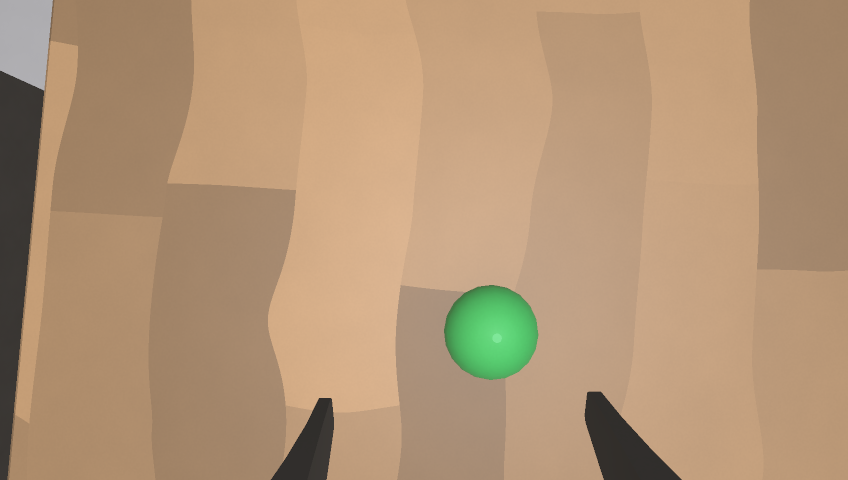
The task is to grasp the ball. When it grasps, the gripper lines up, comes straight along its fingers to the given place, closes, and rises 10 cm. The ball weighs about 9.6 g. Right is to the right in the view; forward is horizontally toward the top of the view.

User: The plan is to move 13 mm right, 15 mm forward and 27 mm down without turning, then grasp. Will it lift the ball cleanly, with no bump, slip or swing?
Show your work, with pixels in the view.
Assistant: Open fingertips: (384, 342) and (599, 337)
Their height above the table: 19 mm
Way in: clear.
The fingers overlap it by 12 mm from their tips.
Width at the pads: 29 mm
Once gripped, the pads press on it about 10° from head-on.
Weight: about 9.6 g
Center of mass: (490, 331)
The pads can hold that.
Answer: Yes.
